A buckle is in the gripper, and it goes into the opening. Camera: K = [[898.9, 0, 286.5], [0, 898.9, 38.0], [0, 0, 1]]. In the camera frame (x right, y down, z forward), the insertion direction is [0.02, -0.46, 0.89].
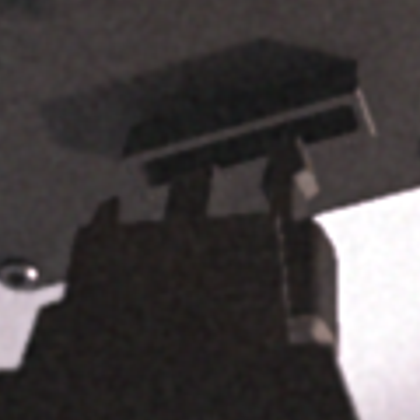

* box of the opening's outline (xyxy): [135, 102, 361, 189]
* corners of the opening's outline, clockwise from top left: (135, 163), (350, 102), (361, 130), (149, 189)
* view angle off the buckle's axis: 40.1°

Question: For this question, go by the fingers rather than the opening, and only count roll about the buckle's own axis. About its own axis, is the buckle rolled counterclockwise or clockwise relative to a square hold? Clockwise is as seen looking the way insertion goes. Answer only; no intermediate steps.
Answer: counterclockwise
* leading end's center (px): (201, 179)

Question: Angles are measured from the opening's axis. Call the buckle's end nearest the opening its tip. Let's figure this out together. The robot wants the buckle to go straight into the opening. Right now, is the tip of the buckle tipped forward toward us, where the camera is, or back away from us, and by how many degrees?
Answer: Forward toward us, 3.1 degrees.

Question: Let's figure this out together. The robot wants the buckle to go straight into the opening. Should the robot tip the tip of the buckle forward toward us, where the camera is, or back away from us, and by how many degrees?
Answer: Back away from us, 3.1 degrees.
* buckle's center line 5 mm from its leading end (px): (196, 205)

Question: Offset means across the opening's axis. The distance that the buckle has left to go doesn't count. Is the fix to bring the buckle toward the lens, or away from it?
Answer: Away from the lens, 2 mm.
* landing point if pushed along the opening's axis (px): (210, 128)

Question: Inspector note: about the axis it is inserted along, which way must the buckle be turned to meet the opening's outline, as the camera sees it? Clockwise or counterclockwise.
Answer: clockwise
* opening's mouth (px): (247, 147)
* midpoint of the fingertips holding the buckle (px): (194, 347)
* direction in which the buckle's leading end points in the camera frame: [0.03, -0.51, 0.86]
